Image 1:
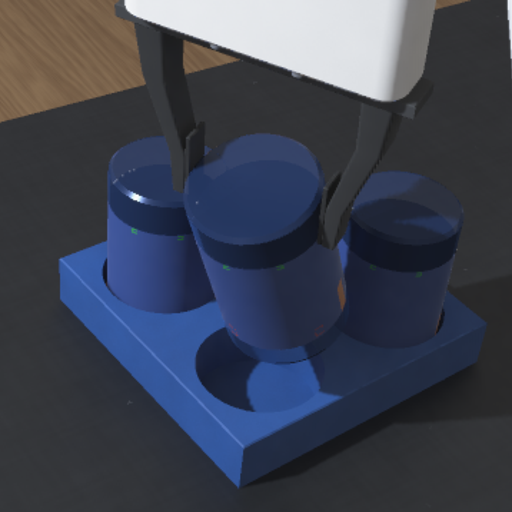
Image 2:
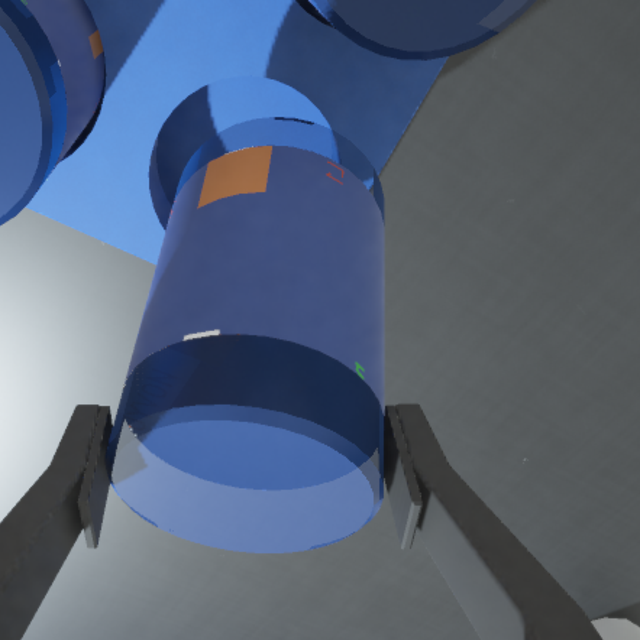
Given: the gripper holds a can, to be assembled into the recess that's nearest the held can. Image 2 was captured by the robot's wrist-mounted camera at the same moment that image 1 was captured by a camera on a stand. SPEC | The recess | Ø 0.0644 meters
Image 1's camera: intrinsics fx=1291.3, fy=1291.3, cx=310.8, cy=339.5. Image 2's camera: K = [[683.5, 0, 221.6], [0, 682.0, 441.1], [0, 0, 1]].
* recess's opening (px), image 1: [260, 365]
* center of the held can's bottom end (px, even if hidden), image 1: [287, 313]
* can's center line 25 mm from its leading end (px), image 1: [279, 282]
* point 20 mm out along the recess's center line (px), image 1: [263, 336]
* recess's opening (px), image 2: [244, 183]
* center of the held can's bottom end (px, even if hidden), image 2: [279, 210]
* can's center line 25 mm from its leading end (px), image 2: [271, 270]
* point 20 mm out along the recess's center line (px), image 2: [245, 202]
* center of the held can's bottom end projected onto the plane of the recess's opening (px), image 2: [273, 173]
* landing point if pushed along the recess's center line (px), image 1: [279, 368]
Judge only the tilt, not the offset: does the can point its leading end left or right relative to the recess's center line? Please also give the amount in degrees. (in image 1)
13 degrees right
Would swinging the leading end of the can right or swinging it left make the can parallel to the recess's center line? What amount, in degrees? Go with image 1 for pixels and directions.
13 degrees left
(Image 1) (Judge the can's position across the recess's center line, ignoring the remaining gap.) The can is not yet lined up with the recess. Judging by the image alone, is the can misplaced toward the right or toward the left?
Toward the right
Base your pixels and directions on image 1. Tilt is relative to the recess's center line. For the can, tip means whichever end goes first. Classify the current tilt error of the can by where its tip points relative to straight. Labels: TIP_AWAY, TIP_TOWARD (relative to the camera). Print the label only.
TIP_AWAY
